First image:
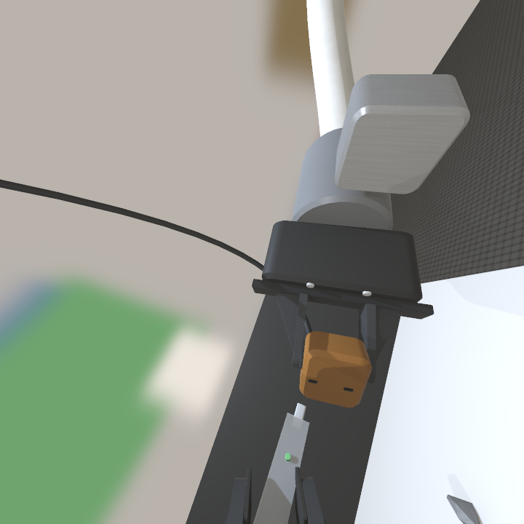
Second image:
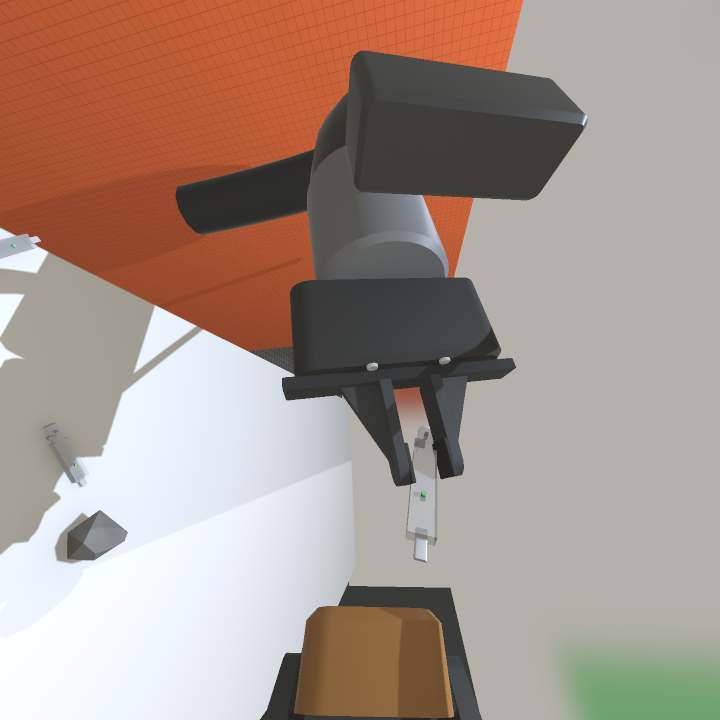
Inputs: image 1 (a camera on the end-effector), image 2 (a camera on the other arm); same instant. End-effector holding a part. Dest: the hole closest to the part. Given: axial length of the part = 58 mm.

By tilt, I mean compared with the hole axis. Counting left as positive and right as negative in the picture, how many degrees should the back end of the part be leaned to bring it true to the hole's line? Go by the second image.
9.8°

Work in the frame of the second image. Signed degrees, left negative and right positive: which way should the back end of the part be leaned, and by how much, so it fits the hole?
-9.8°

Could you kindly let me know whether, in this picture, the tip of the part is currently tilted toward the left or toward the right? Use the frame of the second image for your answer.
The tip is tilted toward the left.

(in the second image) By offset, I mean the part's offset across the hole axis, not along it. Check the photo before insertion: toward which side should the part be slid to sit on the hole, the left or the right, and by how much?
The left, 5.1 mm

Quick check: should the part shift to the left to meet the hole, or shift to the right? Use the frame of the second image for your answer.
It should shift to the left.

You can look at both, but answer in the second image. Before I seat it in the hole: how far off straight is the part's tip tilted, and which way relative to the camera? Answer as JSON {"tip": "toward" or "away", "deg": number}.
{"tip": "toward", "deg": 10.5}
